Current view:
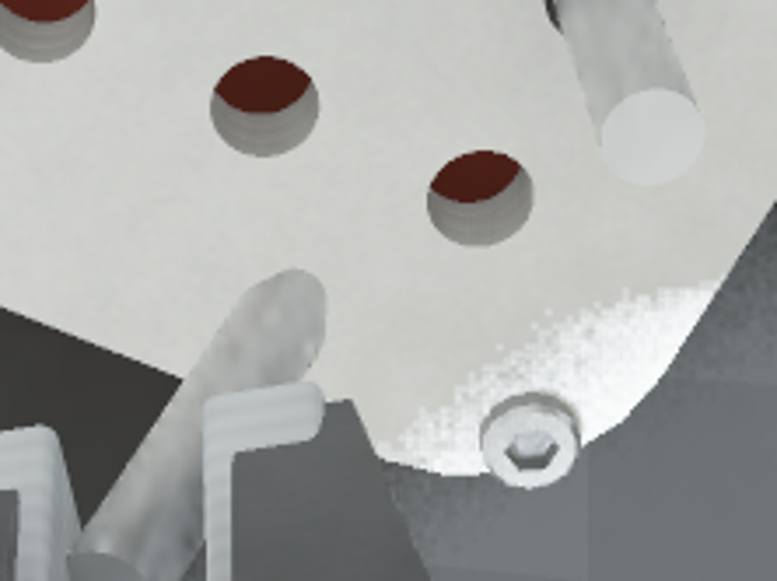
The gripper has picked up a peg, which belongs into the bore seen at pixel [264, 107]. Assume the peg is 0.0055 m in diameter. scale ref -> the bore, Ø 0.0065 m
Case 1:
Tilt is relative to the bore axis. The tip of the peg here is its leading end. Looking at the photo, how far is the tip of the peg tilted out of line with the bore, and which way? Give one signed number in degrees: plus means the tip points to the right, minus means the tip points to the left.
22°
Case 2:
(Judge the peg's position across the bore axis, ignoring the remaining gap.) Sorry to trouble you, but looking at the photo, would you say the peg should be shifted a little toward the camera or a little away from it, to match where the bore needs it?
toward
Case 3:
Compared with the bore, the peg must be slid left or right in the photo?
Left
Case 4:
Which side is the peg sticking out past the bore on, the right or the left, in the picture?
right
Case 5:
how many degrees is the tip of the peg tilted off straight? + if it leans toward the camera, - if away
+2°
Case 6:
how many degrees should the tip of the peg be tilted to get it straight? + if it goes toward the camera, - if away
-2°
